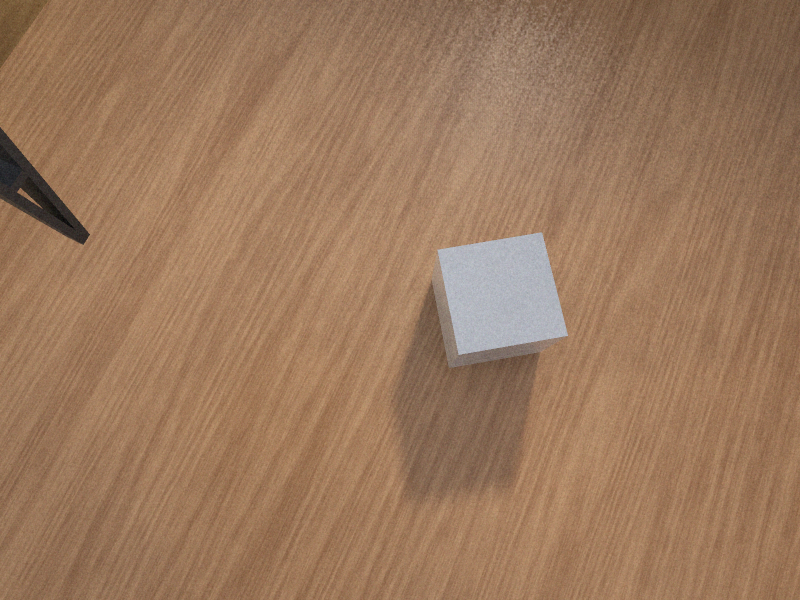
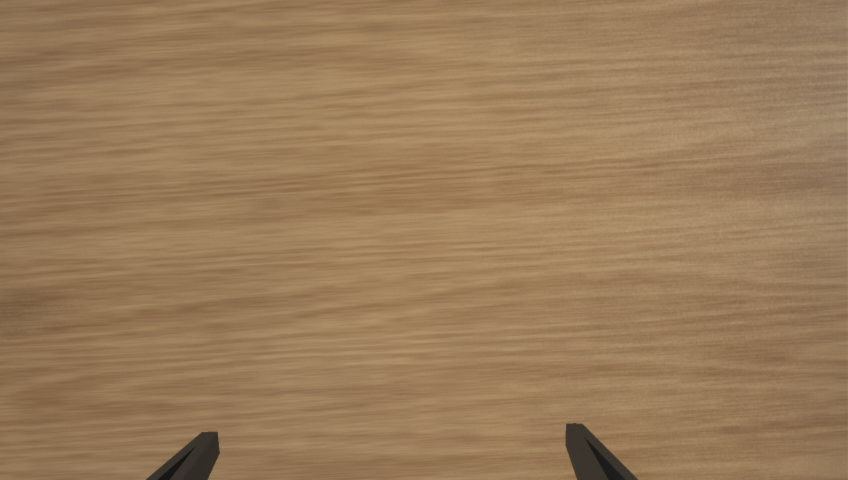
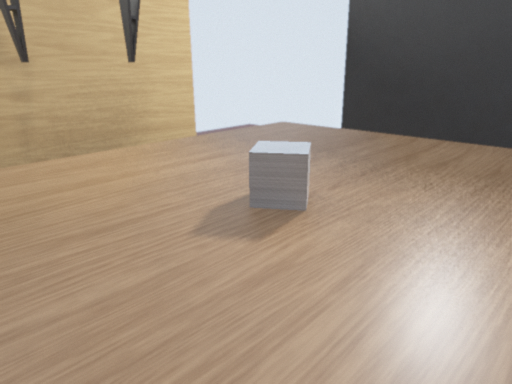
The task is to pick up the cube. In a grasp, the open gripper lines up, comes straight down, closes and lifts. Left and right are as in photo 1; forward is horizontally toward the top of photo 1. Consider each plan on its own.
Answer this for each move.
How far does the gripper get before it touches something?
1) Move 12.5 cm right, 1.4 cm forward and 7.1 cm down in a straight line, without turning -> About 11.5 cm
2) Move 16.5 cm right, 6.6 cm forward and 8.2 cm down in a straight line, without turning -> About 15.0 cm
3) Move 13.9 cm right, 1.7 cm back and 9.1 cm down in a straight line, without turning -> About 11.4 cm
